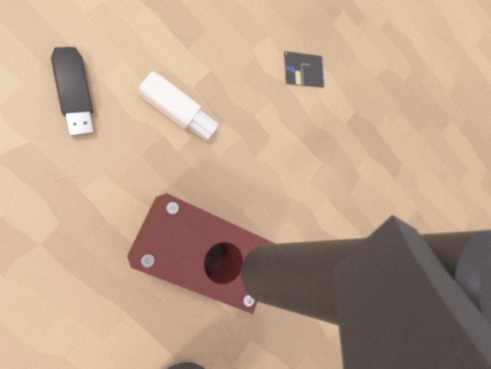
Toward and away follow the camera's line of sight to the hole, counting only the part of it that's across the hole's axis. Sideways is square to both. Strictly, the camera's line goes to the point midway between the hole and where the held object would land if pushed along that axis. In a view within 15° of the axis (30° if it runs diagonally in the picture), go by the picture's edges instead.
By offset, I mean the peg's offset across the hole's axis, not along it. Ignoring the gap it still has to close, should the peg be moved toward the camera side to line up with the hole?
No

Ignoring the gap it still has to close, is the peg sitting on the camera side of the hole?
Yes

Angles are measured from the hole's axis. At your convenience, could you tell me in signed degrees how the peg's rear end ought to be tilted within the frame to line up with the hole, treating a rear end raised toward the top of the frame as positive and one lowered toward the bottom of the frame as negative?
-7°

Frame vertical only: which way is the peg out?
Toward the top
